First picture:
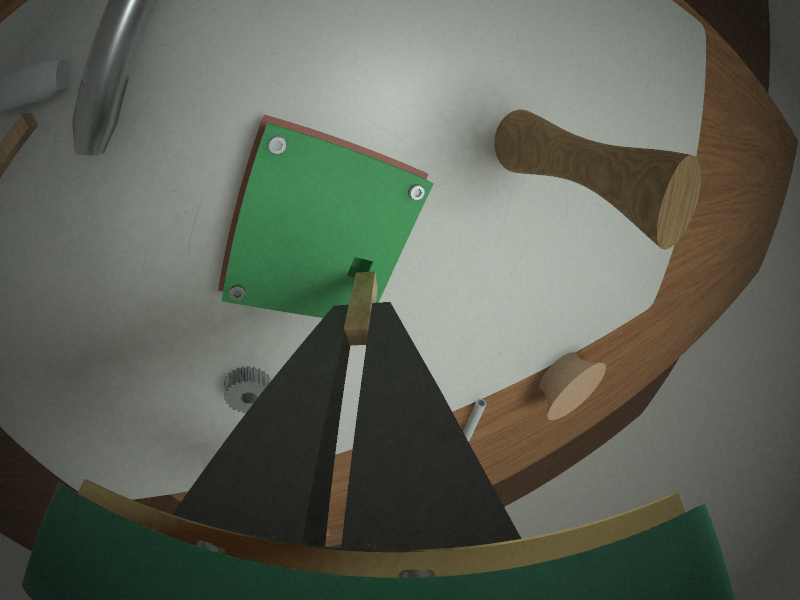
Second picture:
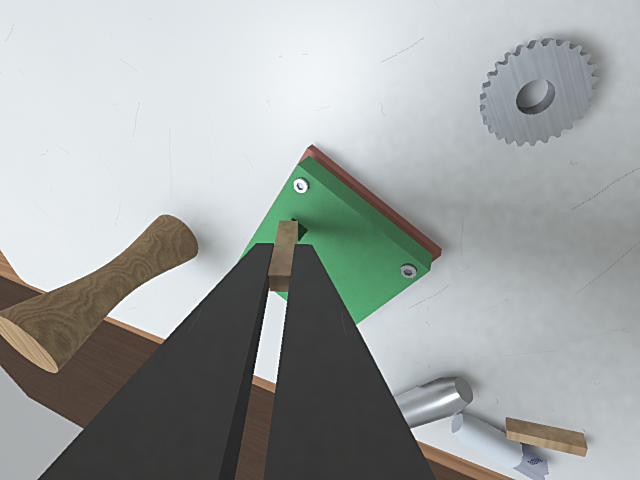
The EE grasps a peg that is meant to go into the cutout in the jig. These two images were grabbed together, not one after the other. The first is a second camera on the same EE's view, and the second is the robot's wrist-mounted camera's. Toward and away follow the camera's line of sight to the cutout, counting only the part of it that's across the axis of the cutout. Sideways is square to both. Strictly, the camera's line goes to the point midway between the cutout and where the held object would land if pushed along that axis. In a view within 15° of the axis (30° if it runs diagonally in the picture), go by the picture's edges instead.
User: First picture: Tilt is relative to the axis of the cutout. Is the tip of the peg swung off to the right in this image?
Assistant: Yes.
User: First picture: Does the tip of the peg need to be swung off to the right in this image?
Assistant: No.
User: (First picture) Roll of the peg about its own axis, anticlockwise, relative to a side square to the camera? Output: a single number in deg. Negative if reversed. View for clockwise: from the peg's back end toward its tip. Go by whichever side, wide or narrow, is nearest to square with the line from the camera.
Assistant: 17
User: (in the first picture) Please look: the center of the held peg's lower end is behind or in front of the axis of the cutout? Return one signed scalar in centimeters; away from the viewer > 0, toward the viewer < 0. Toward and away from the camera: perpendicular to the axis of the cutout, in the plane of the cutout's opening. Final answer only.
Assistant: 0.34
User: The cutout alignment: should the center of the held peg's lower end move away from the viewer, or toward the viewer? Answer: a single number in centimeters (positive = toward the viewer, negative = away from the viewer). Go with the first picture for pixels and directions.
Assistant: 0.34
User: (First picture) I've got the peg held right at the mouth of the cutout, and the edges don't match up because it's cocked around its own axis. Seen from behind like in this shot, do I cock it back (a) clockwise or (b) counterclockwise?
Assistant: a
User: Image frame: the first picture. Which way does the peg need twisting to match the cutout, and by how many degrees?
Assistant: Clockwise, 31°
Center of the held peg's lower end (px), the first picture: [367, 279]
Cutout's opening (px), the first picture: [360, 268]
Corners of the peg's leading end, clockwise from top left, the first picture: [356, 272], [375, 270], [377, 287], [359, 288]
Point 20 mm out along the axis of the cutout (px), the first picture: [375, 295]
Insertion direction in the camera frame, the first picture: [-0.36, -0.54, 0.76]
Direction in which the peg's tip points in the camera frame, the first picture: [0.01, -0.59, 0.81]
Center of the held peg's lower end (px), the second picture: [289, 227]
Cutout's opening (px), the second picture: [295, 230]
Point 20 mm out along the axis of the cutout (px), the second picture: [272, 256]
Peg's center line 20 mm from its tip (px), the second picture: [284, 259]
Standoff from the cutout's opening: 0.41 cm
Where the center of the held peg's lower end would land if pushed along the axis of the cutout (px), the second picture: [293, 223]
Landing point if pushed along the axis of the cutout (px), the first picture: [364, 274]
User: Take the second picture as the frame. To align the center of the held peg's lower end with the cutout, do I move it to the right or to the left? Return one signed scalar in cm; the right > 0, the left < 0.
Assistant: 0.27
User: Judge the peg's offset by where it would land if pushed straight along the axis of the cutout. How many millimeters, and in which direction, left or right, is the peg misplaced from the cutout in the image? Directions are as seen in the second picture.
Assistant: 2.7 mm, left
